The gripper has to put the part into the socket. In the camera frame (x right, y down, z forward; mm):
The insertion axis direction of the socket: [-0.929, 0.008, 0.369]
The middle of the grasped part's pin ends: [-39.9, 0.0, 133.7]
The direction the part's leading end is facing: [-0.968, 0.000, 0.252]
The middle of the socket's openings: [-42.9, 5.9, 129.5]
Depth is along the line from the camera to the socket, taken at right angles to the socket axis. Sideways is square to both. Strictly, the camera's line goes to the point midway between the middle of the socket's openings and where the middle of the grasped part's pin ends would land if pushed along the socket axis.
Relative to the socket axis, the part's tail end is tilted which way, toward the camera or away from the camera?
away
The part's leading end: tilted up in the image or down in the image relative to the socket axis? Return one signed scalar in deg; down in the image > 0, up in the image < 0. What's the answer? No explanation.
0
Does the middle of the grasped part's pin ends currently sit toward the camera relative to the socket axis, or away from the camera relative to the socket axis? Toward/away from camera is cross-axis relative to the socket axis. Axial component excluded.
away
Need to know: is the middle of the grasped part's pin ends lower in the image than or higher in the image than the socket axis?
higher
